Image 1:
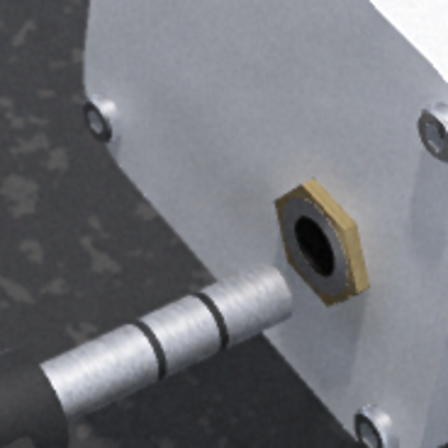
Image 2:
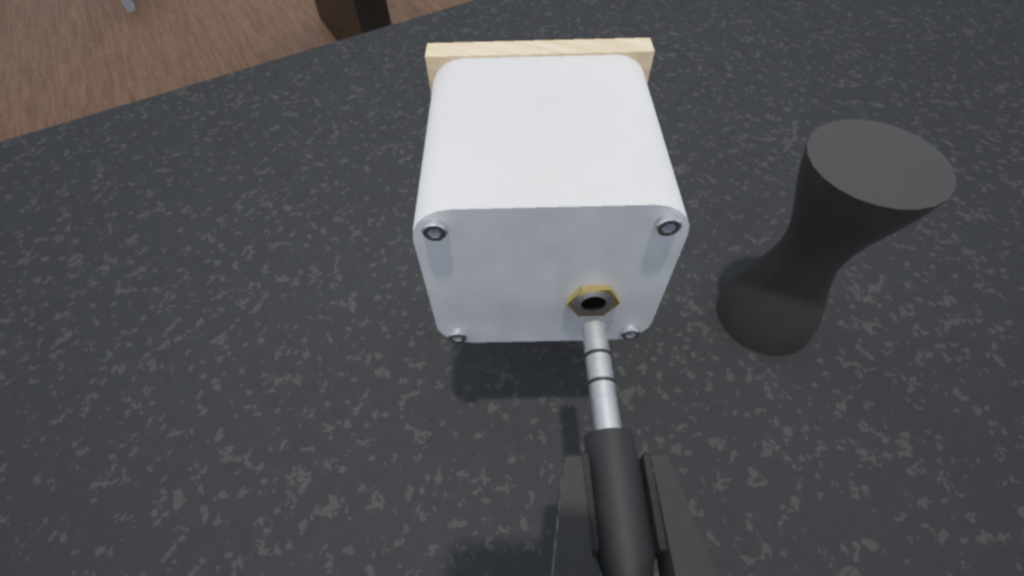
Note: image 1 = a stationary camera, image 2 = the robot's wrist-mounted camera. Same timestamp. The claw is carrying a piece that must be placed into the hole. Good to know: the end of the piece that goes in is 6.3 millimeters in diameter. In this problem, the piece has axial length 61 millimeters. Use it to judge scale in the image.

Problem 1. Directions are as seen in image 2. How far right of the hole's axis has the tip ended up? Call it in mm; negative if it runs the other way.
-0.7
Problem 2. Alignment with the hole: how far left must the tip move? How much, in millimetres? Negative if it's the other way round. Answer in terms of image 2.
-0.7
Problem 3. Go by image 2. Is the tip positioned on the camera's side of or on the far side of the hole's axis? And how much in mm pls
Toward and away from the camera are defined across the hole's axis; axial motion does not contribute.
far side, 4.3 mm
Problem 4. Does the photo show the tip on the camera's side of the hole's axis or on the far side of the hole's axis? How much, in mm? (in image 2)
far side, 4.3 mm
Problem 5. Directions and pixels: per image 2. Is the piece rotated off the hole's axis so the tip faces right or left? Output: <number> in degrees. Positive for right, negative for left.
0
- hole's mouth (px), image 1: (315, 246)
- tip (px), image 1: (281, 287)
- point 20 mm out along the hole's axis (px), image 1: (151, 320)
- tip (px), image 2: (593, 324)
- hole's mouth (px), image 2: (593, 303)
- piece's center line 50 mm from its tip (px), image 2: (622, 533)
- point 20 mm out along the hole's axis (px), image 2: (602, 373)
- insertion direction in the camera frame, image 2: [-0.01, -0.81, 0.58]
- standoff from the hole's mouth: 3.6 mm
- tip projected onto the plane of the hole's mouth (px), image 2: (591, 312)
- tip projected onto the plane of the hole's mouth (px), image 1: (310, 274)
